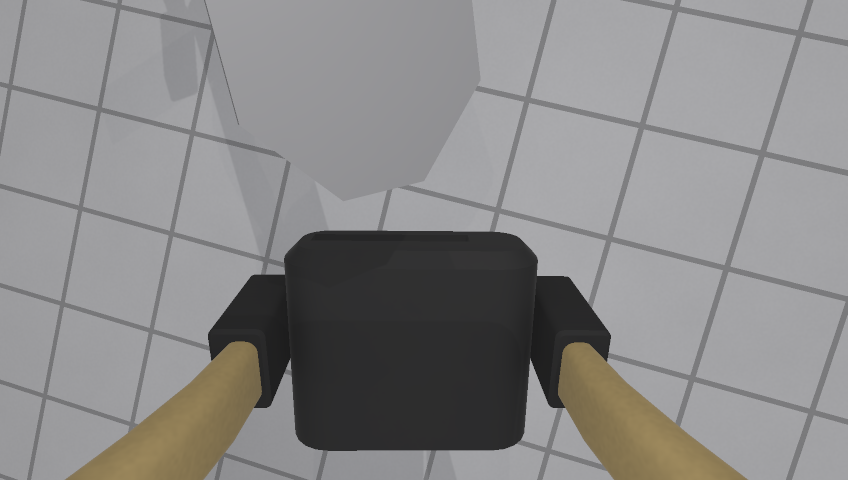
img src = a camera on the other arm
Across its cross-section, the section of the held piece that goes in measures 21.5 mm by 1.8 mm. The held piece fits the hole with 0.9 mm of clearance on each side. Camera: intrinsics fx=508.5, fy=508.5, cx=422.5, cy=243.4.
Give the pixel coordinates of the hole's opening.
x=391, y=237

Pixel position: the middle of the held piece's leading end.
x=383, y=190

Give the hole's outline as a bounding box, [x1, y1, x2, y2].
[310, 234, 470, 241]

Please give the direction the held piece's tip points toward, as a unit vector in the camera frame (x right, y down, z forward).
[0.15, 0.93, 0.34]

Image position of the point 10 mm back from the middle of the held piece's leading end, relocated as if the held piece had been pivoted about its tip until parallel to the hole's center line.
x=382, y=75

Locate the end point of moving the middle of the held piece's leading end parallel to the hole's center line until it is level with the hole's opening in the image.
x=384, y=311

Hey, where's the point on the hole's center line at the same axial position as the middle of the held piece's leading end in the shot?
x=390, y=156

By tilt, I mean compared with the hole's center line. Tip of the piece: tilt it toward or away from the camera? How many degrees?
Toward, 4°

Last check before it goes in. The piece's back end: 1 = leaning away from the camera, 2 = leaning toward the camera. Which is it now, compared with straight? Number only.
2

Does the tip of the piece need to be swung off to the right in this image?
No.

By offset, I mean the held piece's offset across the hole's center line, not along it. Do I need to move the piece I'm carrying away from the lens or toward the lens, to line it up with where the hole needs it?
I need to move it away from the lens.

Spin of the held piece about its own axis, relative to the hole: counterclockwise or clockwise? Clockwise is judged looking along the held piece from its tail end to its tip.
Counterclockwise

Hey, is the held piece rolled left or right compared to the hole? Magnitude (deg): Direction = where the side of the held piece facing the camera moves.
22° right

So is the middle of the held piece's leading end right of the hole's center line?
No
